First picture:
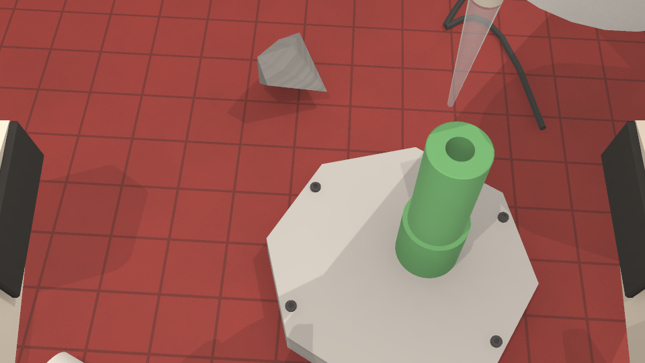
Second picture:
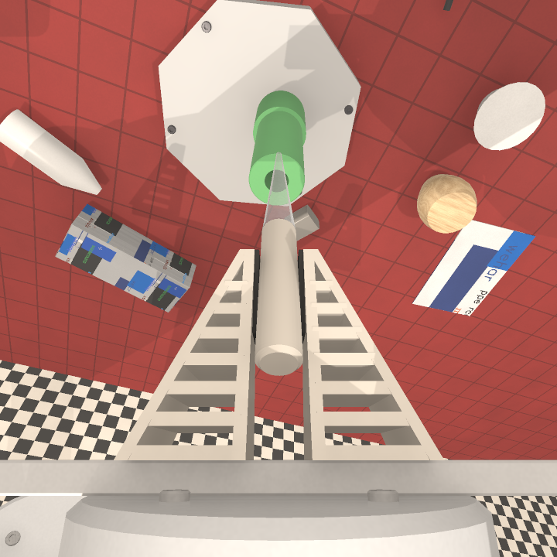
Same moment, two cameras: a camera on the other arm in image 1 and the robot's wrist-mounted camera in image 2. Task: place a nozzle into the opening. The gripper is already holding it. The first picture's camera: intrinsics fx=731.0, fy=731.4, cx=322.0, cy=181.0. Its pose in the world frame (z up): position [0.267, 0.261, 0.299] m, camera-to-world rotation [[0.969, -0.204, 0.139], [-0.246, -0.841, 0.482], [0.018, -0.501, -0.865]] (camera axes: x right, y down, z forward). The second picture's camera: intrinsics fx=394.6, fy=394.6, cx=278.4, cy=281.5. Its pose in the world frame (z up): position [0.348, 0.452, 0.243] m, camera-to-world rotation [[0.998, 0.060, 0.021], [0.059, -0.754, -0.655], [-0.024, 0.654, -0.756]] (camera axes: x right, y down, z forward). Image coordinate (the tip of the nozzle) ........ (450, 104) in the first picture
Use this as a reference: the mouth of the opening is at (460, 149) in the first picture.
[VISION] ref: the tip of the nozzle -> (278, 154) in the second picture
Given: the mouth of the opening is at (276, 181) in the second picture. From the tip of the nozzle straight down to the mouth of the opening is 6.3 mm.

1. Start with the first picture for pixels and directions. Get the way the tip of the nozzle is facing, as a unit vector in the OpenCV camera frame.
[-0.05, 0.50, 0.87]

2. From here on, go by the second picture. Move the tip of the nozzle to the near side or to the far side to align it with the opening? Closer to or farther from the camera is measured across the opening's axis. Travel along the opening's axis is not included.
Far side

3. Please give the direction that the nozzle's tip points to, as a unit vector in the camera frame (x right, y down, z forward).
[0.00, -0.67, 0.75]

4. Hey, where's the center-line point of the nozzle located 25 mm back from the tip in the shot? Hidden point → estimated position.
(278, 186)

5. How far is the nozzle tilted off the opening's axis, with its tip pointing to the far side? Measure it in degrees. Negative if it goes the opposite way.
-1

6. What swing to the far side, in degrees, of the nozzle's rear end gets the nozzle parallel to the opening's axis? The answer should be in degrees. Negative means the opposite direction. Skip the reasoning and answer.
-1

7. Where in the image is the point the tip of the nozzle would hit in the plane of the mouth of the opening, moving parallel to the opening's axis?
(279, 147)

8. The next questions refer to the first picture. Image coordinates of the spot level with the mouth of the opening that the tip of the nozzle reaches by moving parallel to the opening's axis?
(447, 115)

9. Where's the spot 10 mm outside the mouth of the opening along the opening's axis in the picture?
(465, 132)

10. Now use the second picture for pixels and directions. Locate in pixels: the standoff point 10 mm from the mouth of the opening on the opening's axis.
(276, 192)

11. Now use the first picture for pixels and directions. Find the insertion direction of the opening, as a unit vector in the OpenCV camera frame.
[-0.02, 0.50, 0.87]

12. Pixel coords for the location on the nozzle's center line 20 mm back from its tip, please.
(462, 67)

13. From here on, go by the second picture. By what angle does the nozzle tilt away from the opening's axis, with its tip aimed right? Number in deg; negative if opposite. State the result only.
-1
